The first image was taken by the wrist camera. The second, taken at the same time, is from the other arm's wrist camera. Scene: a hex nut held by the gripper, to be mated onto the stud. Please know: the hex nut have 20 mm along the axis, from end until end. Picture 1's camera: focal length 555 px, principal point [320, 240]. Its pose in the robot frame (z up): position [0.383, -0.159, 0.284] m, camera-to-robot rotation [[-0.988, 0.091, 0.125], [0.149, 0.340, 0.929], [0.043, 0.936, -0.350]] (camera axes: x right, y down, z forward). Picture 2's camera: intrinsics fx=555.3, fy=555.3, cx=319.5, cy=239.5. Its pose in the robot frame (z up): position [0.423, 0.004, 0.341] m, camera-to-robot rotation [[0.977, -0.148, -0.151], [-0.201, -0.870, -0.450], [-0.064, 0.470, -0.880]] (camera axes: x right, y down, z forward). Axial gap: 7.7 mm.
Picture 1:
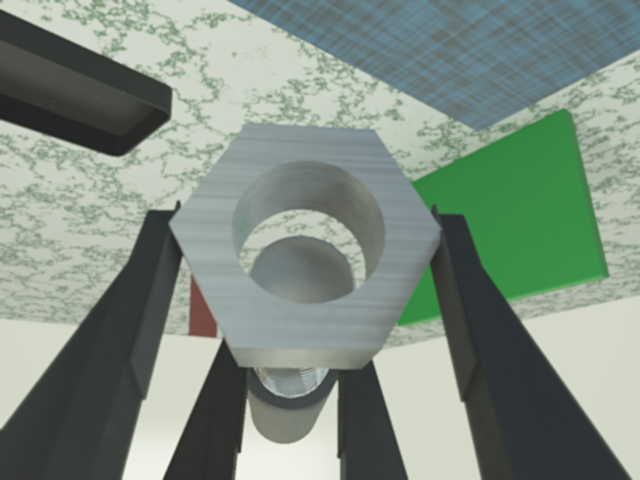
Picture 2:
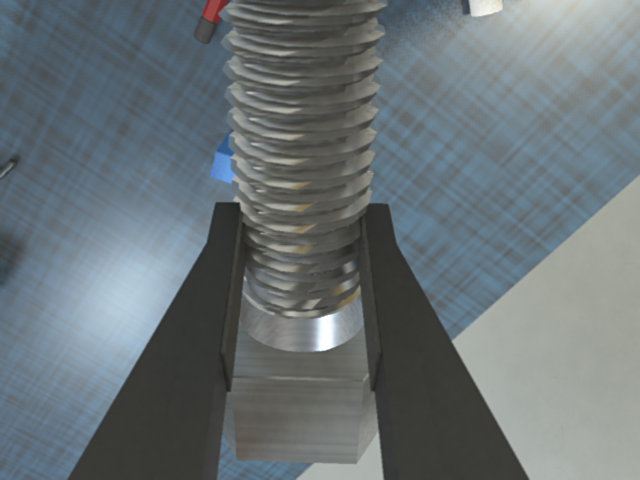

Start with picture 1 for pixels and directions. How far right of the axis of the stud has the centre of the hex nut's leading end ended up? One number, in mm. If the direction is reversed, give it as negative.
-0.2

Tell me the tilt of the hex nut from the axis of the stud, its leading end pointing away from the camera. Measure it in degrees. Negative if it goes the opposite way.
5

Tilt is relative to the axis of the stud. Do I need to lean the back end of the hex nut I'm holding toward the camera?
No.

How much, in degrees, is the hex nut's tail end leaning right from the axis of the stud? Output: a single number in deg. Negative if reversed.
1

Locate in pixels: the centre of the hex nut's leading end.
[302, 267]

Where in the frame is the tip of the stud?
[301, 283]

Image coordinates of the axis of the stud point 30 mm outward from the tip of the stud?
[310, 215]

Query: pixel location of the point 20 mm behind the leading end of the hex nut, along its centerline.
[309, 229]

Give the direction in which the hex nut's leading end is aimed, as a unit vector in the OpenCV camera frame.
[-0.08, 0.35, 0.93]

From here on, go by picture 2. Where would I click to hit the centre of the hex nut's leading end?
[302, 311]

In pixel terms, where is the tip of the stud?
[301, 281]

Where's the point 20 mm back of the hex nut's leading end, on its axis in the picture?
[301, 387]

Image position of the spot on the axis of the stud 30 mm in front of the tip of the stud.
[300, 390]

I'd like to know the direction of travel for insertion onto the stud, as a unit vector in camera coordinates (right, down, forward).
[0.02, -0.84, -0.55]

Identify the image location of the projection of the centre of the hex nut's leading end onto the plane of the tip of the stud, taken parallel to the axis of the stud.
[302, 280]

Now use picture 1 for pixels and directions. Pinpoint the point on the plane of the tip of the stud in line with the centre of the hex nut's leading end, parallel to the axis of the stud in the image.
[300, 282]

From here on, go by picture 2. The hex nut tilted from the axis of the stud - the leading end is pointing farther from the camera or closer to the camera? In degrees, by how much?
Farther, 5 deg

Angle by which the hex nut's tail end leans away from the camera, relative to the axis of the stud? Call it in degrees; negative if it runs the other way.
-5
